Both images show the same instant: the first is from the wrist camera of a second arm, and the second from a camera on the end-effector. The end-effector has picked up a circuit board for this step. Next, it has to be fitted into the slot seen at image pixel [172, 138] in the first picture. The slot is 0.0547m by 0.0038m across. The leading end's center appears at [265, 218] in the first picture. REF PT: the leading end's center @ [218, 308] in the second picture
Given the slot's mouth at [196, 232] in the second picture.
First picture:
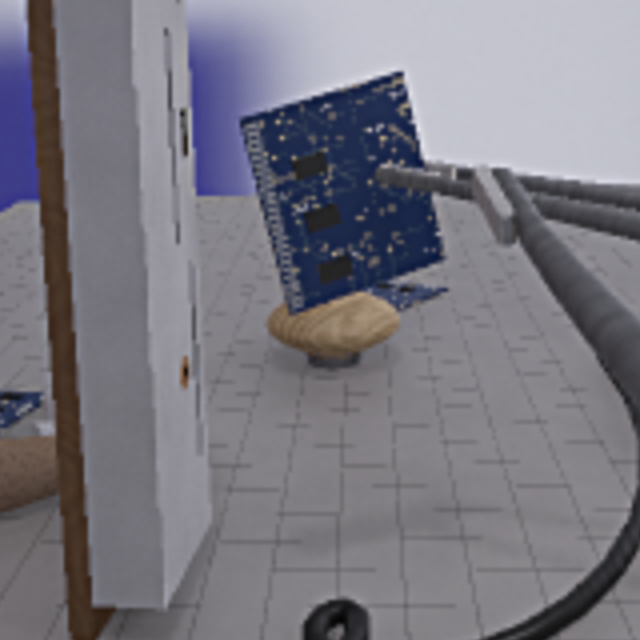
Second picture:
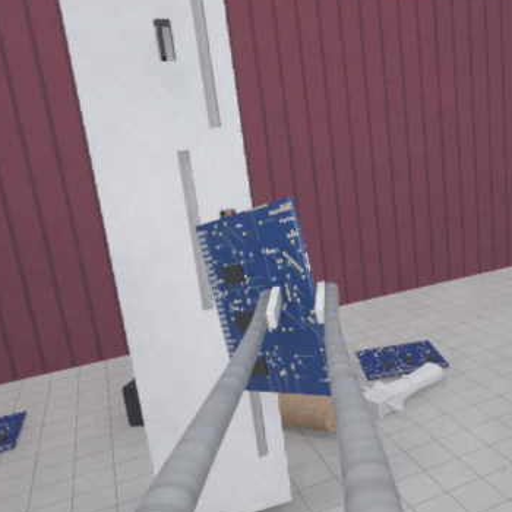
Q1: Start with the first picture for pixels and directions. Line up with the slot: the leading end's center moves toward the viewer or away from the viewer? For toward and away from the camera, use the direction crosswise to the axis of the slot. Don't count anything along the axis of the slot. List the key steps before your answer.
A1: Leading end at [265, 218], slot at [172, 138]
Gap along the axis ≈ 22.4 mm
Pushed straight in, it lands at [179, 219]
Its miss has a component of 5.7 px away from the viewer
Scale that way ≈ 1.07 px/mm
Offset = 5.7 / 1.07 = 5.3 mm
Final answer: Toward
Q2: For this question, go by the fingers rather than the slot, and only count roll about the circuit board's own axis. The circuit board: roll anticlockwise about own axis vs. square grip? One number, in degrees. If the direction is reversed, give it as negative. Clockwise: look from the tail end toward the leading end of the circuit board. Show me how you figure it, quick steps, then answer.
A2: Across its leading end, its midline runs from [239, 121] to [289, 312]
Square in the fingers, that would run from [235, 121] to [295, 315]
So it's rolled about 10° anticlockwise
Final answer: 10
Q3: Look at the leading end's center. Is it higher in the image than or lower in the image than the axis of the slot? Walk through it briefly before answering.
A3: Leading end at [265, 218], slot at [172, 138]
Gap along the axis ≈ 22.4 mm
Pushed straight in, it lands at [179, 219]
Its miss has a component of 81.3 px toward the bottom of the picture
Scale that way ≈ 3.94 px/mm
Offset = 81.3 / 3.94 = 20.6 mm
Final answer: Lower
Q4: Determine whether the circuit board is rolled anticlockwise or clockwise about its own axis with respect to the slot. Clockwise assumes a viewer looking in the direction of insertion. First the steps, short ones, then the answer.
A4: Across its leading end, its midline runs from [239, 121] to [289, 312]
Matched to the slot, that would run from [238, 121] to [290, 313]
So it's rolled about 2° anticlockwise
Final answer: Anticlockwise
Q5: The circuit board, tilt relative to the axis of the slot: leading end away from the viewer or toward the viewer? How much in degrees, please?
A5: Toward, 27 deg
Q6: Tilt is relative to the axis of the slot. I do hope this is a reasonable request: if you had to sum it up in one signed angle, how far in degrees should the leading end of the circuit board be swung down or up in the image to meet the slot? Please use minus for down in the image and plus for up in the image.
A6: +16°
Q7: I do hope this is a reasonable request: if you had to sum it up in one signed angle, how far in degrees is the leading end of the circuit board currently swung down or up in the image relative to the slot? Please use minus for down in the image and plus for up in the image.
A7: -16°
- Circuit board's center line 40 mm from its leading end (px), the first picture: [404, 172]
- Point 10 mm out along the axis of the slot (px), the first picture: [211, 137]
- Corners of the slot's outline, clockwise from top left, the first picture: [164, 28], [168, 28], [180, 243], [176, 246]
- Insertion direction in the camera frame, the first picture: [-0.99, 0.02, 0.16]
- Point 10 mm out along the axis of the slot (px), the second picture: [197, 237]
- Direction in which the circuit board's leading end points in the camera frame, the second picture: [-0.73, 0.12, 0.68]
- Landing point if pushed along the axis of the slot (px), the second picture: [212, 291]
